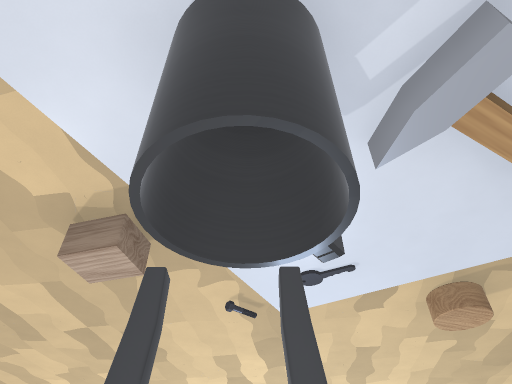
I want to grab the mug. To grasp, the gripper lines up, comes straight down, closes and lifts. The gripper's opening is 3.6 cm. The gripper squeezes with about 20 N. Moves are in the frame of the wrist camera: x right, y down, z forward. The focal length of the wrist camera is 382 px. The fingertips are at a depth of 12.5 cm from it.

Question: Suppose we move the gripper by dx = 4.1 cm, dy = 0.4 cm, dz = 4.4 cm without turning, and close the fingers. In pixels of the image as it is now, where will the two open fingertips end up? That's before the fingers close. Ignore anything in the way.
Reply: (284, 260) and (365, 260)

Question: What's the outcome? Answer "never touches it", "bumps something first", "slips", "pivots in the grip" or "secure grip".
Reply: never touches it
